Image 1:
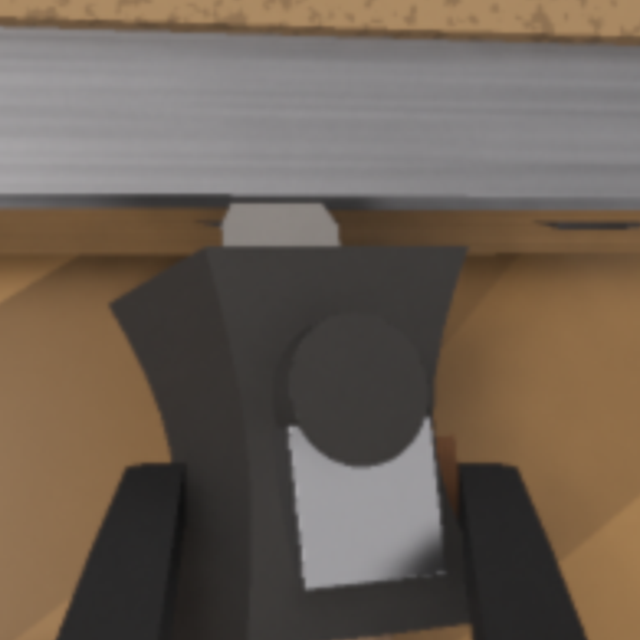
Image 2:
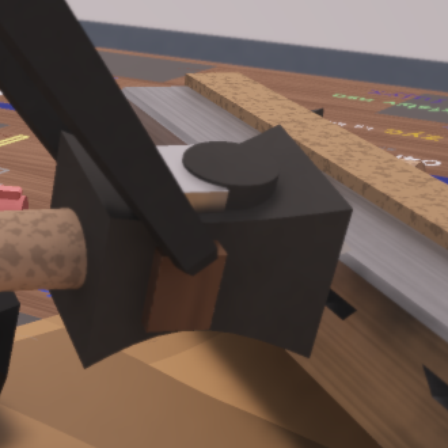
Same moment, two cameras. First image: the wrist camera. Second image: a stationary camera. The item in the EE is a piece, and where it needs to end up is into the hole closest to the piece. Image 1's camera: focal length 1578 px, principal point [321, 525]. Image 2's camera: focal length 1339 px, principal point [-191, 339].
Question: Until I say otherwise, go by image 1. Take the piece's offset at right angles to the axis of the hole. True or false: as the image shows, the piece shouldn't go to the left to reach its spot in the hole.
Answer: False

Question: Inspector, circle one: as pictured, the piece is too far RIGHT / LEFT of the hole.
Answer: Right

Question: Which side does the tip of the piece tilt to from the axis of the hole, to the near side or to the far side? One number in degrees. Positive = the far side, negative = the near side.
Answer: -1

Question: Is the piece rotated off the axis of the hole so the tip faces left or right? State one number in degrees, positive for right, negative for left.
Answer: -3

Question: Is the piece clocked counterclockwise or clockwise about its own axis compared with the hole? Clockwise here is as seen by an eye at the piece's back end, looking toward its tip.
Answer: Clockwise

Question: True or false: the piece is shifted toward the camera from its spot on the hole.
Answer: True

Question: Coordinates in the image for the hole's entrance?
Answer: [265, 224]

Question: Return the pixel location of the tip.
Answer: [274, 205]

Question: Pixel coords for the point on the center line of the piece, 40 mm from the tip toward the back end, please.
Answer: [312, 575]

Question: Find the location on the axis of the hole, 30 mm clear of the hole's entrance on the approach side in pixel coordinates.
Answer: [277, 486]

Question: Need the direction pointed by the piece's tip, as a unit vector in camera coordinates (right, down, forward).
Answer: [-0.10, -0.99, 0.02]

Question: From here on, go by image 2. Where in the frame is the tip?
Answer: [337, 237]

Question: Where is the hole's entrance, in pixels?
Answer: [333, 301]

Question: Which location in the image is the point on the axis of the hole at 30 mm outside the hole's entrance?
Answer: [162, 305]

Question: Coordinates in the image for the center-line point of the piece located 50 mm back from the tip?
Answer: [51, 248]

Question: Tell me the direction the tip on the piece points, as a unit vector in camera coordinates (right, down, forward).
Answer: [0.99, -0.04, 0.10]

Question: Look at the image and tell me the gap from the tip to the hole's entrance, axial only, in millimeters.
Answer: 0.5 mm

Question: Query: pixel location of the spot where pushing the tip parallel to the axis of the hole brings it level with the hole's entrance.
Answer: [340, 237]

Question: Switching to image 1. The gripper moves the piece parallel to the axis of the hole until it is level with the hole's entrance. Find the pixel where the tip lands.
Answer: [274, 200]

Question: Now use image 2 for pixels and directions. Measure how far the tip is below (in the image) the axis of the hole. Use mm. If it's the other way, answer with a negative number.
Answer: -11.0

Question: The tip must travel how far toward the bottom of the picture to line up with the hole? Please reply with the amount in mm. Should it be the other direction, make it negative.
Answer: 11.0
